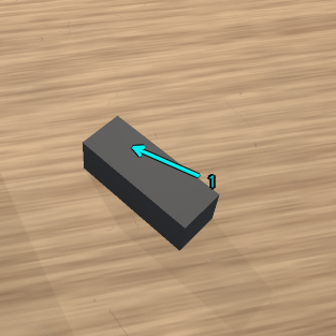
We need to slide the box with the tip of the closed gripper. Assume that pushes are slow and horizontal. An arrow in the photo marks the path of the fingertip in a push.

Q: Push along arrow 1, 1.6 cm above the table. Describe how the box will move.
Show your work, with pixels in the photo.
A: The push goes from (198, 175) to (133, 147).
In the photo, it goes mostly left.
The center of mass is at (147, 180).
The push's line passes above the center of mass.
Pushing left, above the center of mass, turns it counterclockwise.
Answer: It slides, and turns counterclockwise by about 10° (seen from above).
